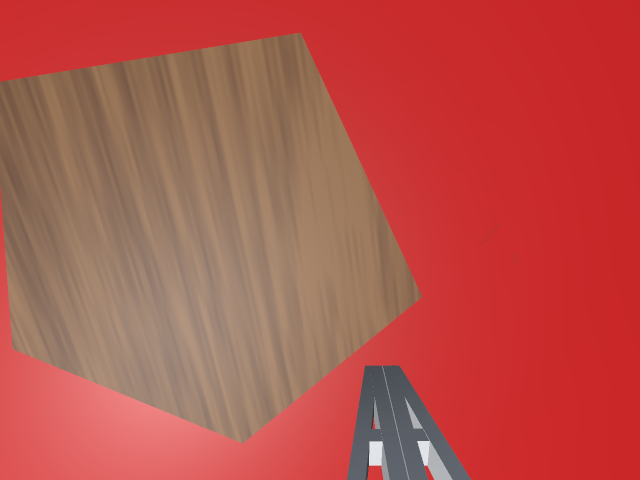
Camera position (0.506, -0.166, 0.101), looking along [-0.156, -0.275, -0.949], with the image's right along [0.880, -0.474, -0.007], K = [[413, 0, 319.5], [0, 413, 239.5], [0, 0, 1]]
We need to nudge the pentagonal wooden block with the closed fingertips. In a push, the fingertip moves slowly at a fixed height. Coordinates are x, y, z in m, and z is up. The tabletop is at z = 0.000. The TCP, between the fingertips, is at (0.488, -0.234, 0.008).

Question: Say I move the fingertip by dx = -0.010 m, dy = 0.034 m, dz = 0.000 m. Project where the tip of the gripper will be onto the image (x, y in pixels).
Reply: (286, 285)

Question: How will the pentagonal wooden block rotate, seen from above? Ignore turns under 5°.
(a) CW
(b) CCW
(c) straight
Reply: c
